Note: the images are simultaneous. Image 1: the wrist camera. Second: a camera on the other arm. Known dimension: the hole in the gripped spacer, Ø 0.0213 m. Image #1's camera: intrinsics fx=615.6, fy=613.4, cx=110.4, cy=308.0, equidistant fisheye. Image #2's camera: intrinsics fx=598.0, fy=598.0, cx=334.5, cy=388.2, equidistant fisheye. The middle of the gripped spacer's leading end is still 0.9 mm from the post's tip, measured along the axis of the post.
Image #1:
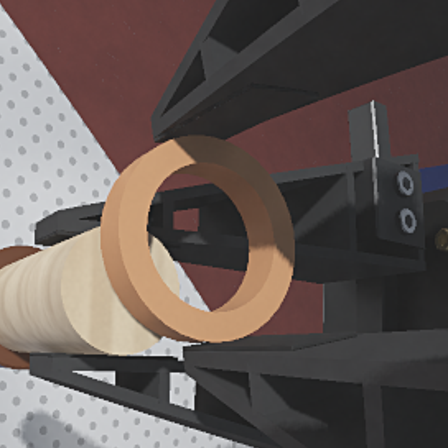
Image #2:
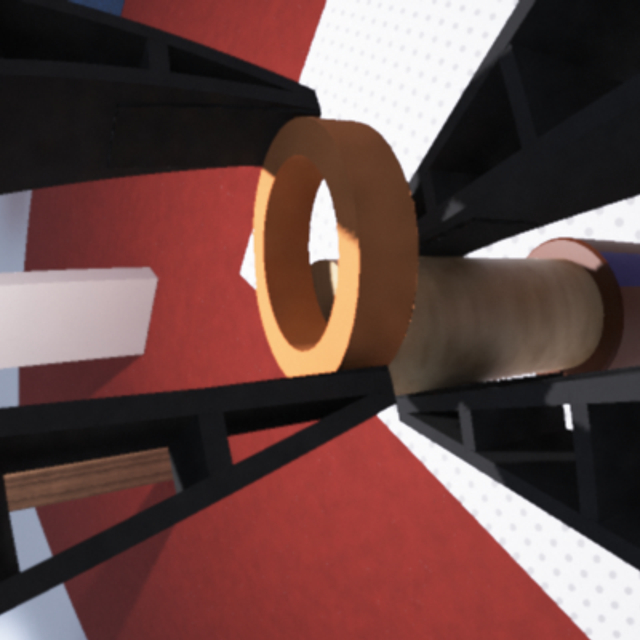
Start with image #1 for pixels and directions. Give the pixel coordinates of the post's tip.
(123, 288)

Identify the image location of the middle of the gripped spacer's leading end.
(191, 243)

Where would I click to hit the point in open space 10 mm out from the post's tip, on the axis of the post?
(159, 281)

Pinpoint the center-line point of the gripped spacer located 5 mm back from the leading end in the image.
(209, 237)

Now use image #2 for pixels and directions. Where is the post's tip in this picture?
(324, 332)

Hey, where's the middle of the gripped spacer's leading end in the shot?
(347, 252)

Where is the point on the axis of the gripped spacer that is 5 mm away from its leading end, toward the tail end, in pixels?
(306, 253)

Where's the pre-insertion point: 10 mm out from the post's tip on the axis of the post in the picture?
(249, 339)

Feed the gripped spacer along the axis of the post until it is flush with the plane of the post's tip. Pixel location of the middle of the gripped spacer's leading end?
(354, 251)

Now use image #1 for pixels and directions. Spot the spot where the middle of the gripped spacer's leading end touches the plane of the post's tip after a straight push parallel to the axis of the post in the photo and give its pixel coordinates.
(187, 244)

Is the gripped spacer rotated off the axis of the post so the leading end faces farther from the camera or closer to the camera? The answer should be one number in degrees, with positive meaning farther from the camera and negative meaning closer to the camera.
2

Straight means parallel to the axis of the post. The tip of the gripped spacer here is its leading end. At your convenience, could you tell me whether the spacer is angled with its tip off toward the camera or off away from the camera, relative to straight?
Away

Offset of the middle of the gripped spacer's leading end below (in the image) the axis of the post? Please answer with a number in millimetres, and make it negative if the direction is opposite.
-4.1

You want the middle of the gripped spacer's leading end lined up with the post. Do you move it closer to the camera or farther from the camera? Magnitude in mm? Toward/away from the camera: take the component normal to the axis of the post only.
12.3 mm closer

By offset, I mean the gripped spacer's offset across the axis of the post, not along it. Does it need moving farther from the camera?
No.

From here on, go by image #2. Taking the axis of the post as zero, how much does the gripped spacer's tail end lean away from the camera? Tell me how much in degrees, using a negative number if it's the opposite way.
2
